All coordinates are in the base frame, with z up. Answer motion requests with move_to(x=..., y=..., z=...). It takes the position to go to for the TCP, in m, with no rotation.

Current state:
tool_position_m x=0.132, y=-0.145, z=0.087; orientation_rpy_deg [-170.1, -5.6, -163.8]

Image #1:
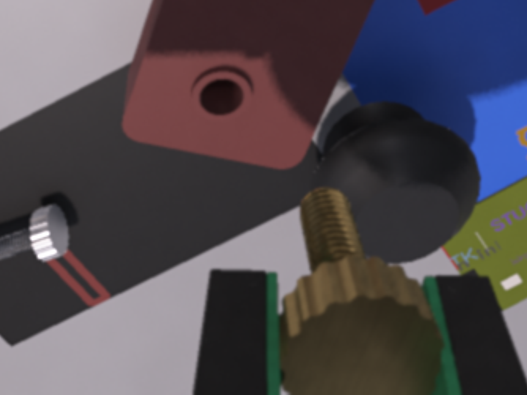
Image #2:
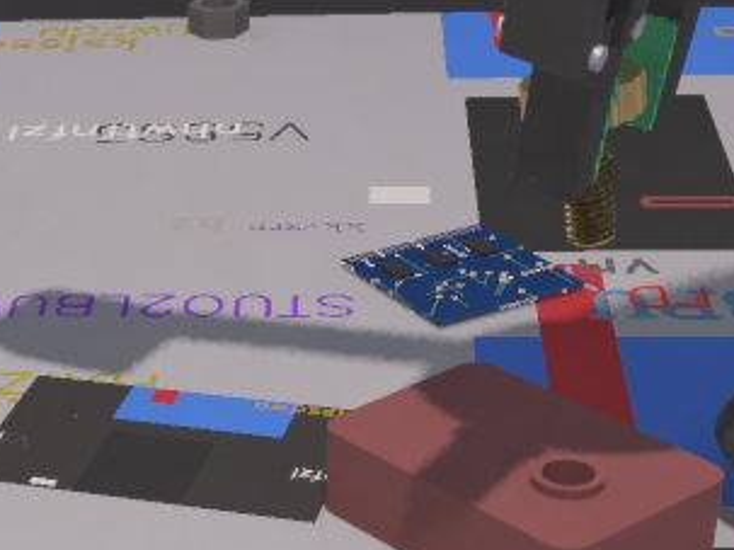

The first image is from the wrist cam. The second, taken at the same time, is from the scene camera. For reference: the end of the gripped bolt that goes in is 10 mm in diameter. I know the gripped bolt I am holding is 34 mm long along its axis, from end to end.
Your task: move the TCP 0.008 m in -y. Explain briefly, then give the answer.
Now at x=0.132, y=-0.145, z=0.087
Move by x=0.000, y=-0.008, z=0.000
x: 0.132 + 0.000 = 0.132
y: -0.145 - 0.008 = -0.153
z: 0.087 + 0.000 = 0.087
Final answer: move_to(x=0.132, y=-0.153, z=0.087)
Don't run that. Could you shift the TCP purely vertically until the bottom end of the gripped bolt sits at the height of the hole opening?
move_to(x=0.132, y=-0.145, z=0.042)
